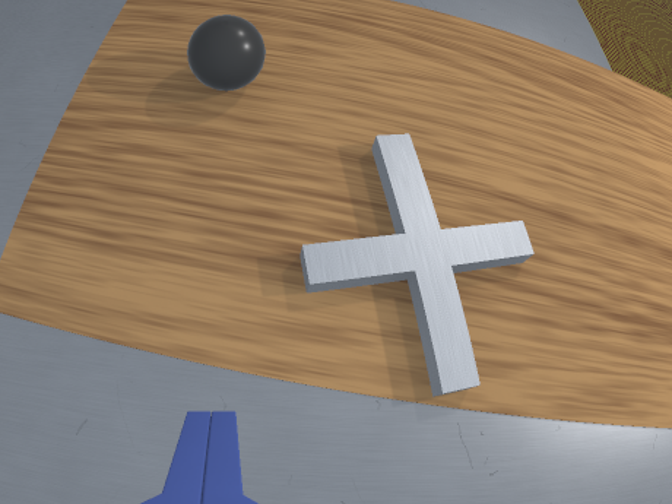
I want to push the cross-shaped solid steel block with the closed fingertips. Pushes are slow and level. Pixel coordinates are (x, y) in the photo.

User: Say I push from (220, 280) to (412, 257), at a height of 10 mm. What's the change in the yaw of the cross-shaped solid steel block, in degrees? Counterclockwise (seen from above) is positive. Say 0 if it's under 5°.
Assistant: 0
